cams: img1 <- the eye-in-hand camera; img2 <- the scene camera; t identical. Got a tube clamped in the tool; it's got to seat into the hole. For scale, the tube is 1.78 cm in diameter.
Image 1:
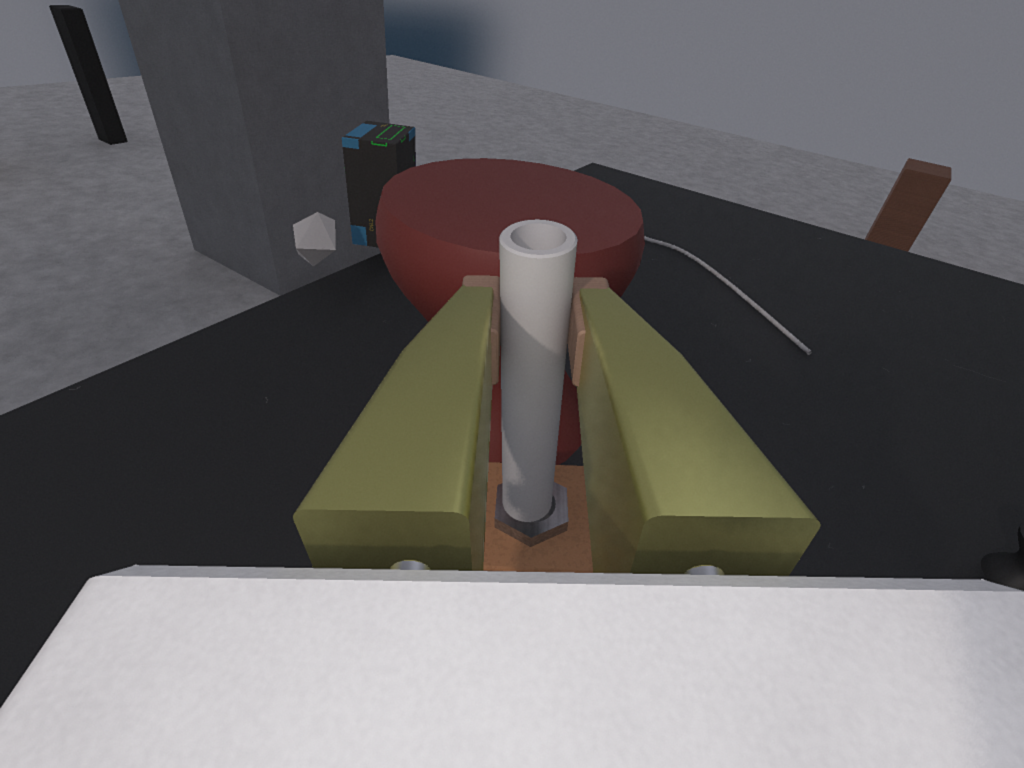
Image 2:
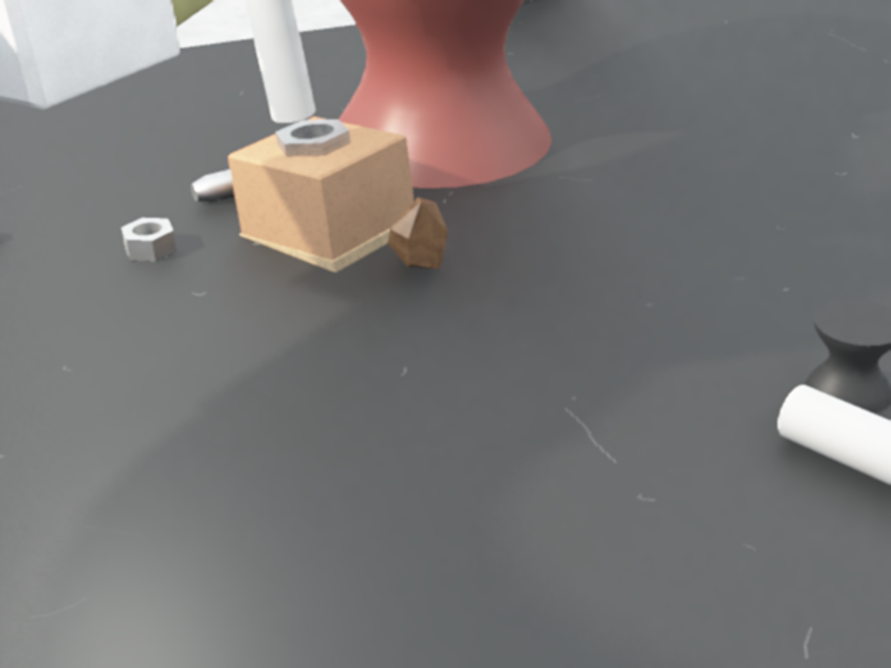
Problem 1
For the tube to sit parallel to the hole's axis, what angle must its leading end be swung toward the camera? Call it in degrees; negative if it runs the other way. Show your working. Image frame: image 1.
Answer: Leading end at (527, 500)
50 mm back along its center line: (531, 402)
If it were straight, that would be at (532, 394)
The difference has a component of 8.1 px toward the camera
At about 2.15 px/mm, that's 8.1 / 2.15 = 3.8 mm
Its rear end leans asin(3.8 / 50) = 4° that way, so its leading end points away from the camera
Answer: 4

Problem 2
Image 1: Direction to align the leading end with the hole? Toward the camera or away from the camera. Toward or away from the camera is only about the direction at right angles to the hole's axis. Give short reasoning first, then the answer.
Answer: Image 1: leading end at (527, 500), hole at (531, 502)
Image 2: leading end at (293, 113), hole at (312, 131)
Let g be the gap along the axis, d the offset away from image 1's camera, and s the offset to the right in image 1
s ≈ -1.8 mm
In image 1 it looks 0.6 mm out along the axis: 0.63 g + 0.78 d + 0.01 s = 0.6
In image 2 it looks 8.0 mm out along the axis: 0.95 g + 0.21 d - 0.25 s = 8.0
Solving: g = 9.5 mm, d = -6.8 mm
Answer: Away
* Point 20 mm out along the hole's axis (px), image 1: (533, 467)
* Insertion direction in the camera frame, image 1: [-0.01, 0.78, 0.63]
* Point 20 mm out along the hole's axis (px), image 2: (305, 84)
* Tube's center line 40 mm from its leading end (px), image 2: (272, 18)
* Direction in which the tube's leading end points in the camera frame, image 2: [0.14, 0.84, 0.52]
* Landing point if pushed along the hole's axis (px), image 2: (297, 135)
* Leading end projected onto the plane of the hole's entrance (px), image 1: (526, 516)
